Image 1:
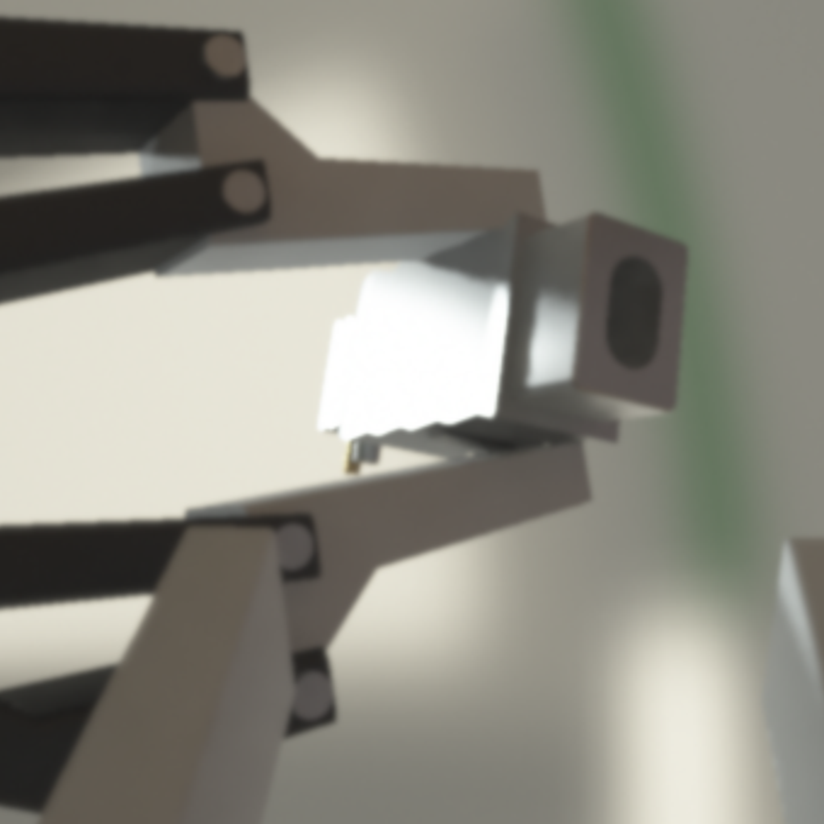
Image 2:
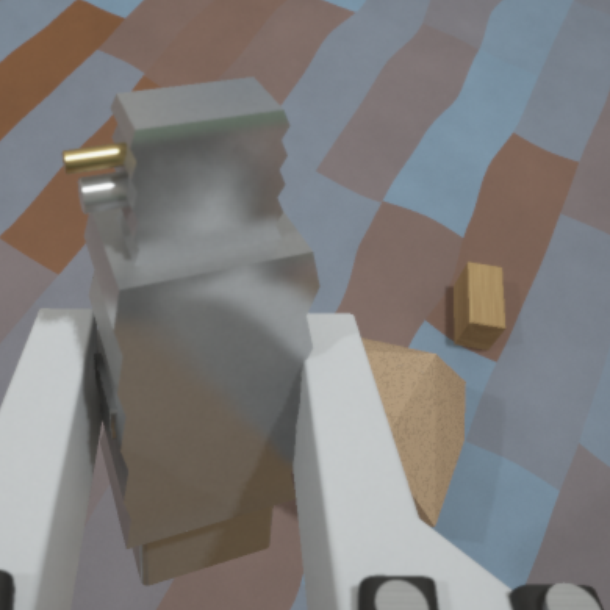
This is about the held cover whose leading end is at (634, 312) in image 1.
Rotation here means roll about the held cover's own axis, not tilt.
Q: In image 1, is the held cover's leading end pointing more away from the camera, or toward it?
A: Toward

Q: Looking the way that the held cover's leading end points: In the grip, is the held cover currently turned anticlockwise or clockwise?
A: Anticlockwise
